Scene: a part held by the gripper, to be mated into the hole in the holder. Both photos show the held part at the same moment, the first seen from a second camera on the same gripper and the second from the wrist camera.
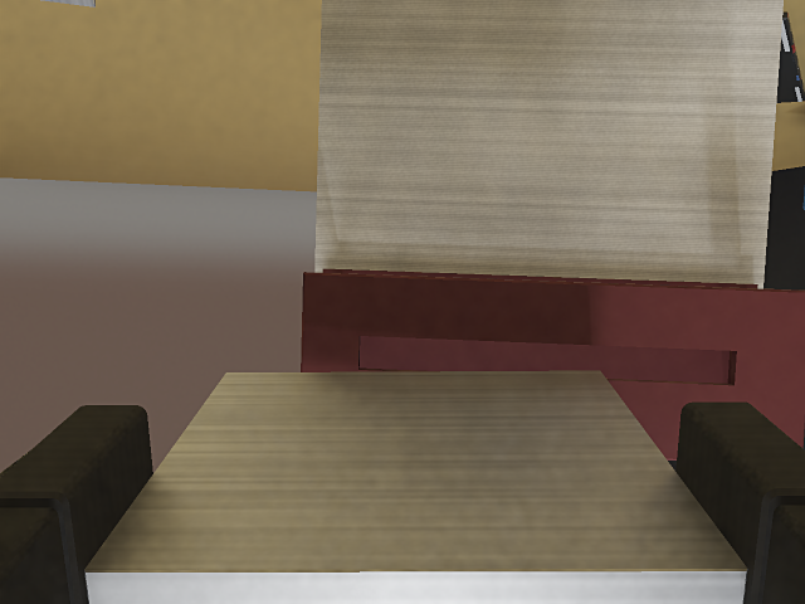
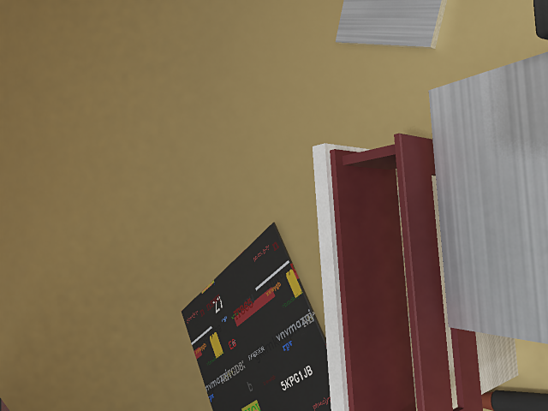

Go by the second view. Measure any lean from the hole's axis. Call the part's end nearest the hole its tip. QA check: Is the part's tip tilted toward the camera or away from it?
The tip is tilted 10° away from the camera.
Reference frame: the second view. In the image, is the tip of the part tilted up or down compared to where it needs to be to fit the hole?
up
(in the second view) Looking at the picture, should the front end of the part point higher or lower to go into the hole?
lower
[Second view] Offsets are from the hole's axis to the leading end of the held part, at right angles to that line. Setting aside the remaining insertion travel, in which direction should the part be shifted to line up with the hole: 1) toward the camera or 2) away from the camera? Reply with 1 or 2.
2
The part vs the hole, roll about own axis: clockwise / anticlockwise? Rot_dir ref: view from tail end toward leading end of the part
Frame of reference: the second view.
Anticlockwise
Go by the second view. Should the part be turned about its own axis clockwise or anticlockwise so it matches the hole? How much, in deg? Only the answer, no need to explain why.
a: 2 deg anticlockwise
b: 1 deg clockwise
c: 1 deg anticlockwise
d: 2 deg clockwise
d
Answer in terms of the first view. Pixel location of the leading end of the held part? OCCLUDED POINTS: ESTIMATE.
(412, 383)
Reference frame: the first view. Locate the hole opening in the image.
(545, 360)
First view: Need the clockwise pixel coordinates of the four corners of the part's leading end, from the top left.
(226, 372), (600, 370), (598, 395), (228, 397)
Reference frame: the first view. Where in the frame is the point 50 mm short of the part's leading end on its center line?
(413, 533)
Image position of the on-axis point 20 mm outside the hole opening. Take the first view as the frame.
(563, 379)
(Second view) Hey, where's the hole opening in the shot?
(447, 290)
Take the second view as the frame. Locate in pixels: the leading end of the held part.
(443, 207)
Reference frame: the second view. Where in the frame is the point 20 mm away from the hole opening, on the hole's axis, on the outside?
(516, 292)
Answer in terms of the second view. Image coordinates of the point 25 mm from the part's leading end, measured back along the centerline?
(526, 201)
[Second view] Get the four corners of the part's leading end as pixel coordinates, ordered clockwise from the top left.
(428, 90), (439, 91), (458, 324), (447, 327)
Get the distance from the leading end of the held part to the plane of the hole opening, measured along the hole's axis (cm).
0.4 cm
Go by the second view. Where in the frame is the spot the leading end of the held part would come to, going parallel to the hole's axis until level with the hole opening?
(431, 208)
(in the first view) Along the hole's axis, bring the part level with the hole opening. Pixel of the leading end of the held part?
(413, 380)
